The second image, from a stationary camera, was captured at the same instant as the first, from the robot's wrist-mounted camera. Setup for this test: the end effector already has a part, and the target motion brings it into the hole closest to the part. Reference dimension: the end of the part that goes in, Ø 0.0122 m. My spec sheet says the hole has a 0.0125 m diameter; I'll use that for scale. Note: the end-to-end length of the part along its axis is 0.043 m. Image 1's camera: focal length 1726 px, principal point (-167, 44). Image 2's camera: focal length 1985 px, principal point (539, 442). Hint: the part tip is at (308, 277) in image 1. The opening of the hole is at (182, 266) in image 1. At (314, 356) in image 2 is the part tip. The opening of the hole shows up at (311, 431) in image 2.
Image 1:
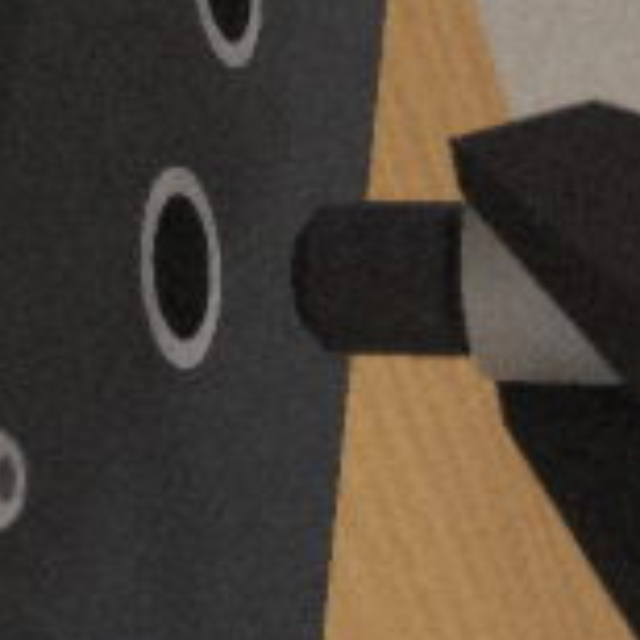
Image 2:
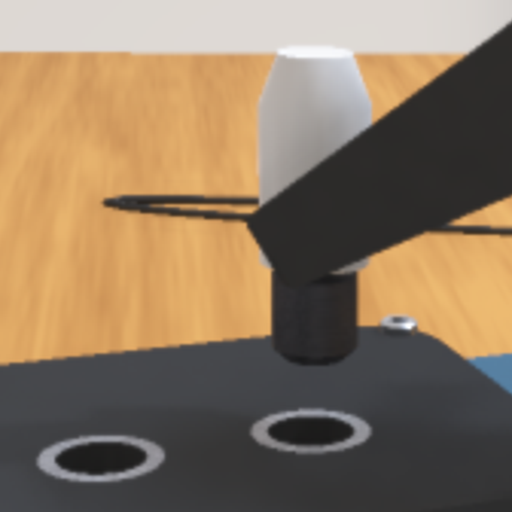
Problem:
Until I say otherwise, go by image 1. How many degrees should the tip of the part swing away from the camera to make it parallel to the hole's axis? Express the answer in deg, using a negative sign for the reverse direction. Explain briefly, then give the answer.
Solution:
Tip at (308, 277)
10 mm back along its center line: (433, 278)
If it were straight, that would be at (433, 275)
The difference has a component of 0.3 px farther from the camera
At about 3.51 px/mm, that's 0.3 / 3.51 = 0.1 mm
Its back end leans asin(0.1 / 10) = 1° that way, so its tip points closer to the camera
Final answer: +1
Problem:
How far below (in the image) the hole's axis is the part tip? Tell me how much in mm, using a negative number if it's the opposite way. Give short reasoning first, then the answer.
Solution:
Tip at (308, 277), hole at (182, 266)
Gap along the axis ≈ 10.8 mm
Pushed straight in, it lands at (184, 279)
Its miss has a component of 13.2 px down in the image
Scale that way ≈ 11.92 px/mm
Offset = 13.2 / 11.92 = 1.1 mm
Final answer: +1.1
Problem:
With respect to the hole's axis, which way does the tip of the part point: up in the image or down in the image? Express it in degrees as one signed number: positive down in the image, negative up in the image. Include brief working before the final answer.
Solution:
Tip at (308, 277)
10 mm back along its center line: (433, 278)
If it were straight, that would be at (433, 275)
The difference has a component of 2.8 px down in the image
At about 12.94 px/mm, that's 2.8 / 12.94 = 0.2 mm
Its back end leans asin(0.2 / 10) = 1° that way, so its tip points up in the image
Final answer: -1
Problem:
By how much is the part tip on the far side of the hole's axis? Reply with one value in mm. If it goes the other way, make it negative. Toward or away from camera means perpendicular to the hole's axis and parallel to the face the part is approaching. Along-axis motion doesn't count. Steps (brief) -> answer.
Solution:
Image 1: tip at (308, 277), hole at (182, 266)
Image 2: tip at (314, 356), hole at (311, 431)
Let g be the gap along the axis, d the offset away from image 1's camera, and s the offset downward in image 1
s ≈ 1.1 mm
In image 1 it looks 10.1 mm out along the axis: 0.92 g + 0.39 d = 10.1
In image 2 it looks 0.6 mm across the axis (right is positive): -0.73 d + 0.69 s = 0.6
Solving: g = 10.9 mm, d = 0.2 mm
Final answer: +0.2
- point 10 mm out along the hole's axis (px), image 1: (296, 264)
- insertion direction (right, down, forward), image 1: [-0.83, 0.09, 0.55]
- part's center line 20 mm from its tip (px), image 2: (314, 218)
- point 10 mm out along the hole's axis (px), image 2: (310, 364)
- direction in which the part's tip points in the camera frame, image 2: [-0.04, 0.94, 0.34]
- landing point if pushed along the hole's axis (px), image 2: (315, 428)
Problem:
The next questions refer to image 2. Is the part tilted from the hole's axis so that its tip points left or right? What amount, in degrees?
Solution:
0°
